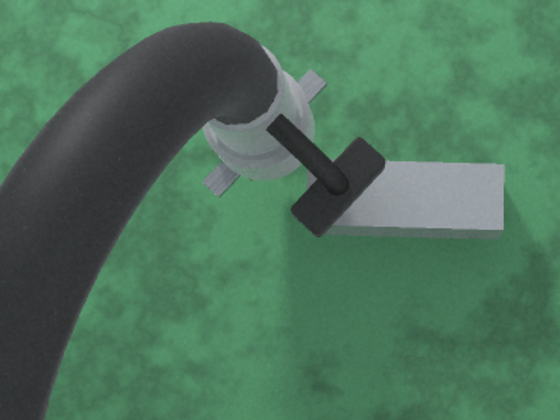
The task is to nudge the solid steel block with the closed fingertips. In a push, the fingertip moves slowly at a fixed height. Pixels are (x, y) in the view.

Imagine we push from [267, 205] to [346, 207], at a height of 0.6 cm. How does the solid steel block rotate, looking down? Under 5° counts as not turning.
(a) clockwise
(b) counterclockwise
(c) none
c
